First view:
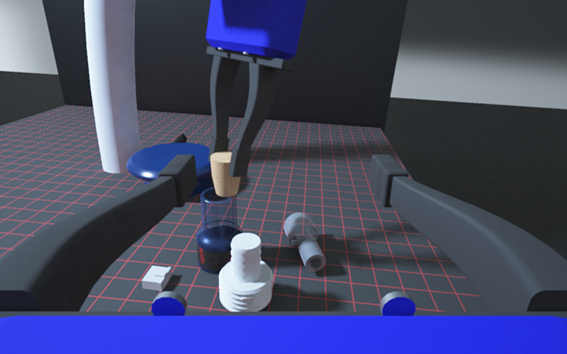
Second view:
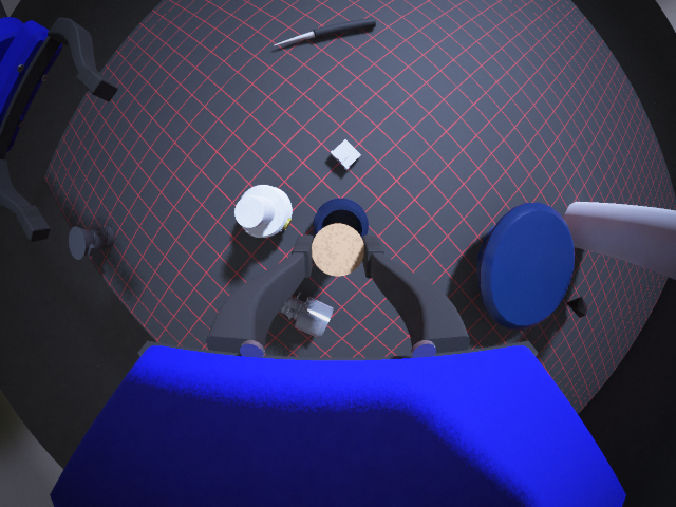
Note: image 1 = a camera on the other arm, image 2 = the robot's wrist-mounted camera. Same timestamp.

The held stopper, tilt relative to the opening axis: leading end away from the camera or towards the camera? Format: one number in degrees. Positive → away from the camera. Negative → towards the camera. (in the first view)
0
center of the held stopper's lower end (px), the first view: (226, 191)
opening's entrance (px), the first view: (218, 194)
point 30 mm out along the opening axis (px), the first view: (217, 161)
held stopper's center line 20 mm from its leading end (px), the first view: (226, 170)
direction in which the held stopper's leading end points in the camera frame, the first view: [-0.05, 0.91, 0.41]
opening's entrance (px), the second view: (341, 230)
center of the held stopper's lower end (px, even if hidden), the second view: (338, 241)
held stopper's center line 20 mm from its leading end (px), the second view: (338, 246)
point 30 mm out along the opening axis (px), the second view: (342, 235)
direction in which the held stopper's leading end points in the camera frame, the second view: [0.00, -0.17, 0.99]
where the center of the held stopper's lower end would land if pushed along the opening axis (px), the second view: (338, 241)
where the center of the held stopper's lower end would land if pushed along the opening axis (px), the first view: (226, 193)
